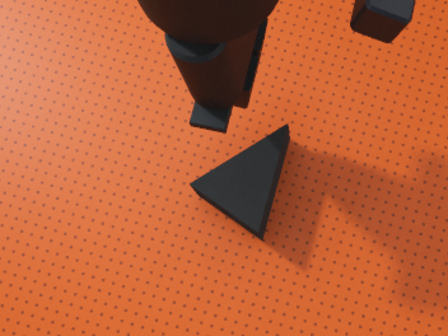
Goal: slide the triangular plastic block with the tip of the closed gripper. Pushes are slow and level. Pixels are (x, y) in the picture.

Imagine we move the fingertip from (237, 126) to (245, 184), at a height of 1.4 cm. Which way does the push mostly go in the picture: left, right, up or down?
down

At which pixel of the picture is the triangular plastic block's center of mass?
(248, 185)

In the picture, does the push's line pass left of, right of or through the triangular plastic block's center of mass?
Through it

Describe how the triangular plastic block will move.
It slides along with almost no turn.
